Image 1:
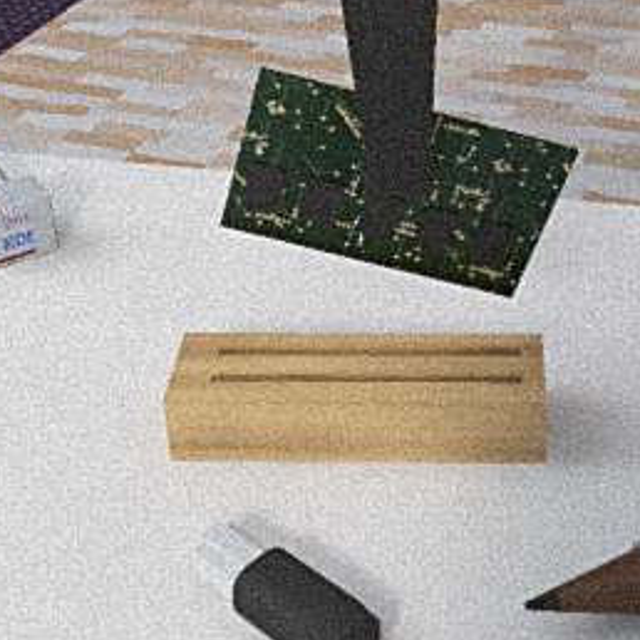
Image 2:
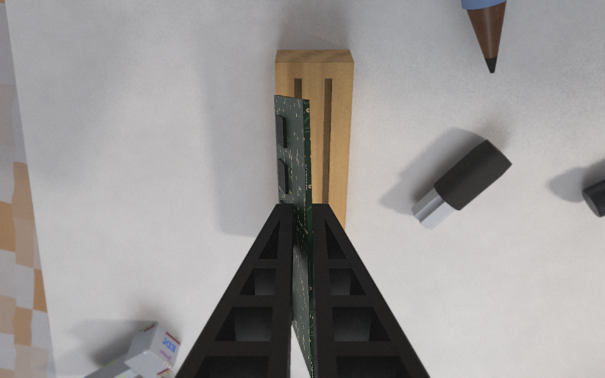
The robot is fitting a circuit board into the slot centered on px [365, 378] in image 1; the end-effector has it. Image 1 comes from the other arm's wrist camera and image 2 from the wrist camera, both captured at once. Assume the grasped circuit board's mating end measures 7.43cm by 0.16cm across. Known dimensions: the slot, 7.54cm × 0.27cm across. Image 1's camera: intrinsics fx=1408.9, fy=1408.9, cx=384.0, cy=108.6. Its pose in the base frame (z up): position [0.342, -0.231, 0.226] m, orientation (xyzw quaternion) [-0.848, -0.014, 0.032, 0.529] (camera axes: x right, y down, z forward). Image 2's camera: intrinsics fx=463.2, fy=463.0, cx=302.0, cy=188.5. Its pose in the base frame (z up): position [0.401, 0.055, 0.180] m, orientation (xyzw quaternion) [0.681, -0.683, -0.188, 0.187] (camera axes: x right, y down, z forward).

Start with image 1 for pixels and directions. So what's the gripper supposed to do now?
Swing the circuit board's back end 16.3 deg left and 13.6 deg farther from the camera, pivoting on its leading end. Move the circuit board 0.20 cm left and 1.69 cm closer to the camera. Then guide it straight in.
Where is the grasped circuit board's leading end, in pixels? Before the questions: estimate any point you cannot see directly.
x=367, y=261
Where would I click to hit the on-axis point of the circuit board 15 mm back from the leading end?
x=382, y=218
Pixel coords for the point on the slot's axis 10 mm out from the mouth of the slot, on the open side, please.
x=363, y=344
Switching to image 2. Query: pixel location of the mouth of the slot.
x=326, y=171
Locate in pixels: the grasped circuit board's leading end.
x=280, y=201
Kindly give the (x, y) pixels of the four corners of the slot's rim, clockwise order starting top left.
x=324, y=79, x=332, y=79, x=327, y=246, x=320, y=246
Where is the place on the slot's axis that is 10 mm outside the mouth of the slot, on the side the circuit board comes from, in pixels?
x=327, y=184
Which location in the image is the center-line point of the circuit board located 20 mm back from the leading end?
x=290, y=217
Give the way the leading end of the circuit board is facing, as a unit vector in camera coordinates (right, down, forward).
[-0.20, -0.22, 0.96]
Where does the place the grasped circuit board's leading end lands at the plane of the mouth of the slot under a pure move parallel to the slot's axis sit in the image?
x=283, y=171
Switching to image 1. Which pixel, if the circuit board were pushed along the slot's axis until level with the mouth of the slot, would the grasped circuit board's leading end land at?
x=371, y=337
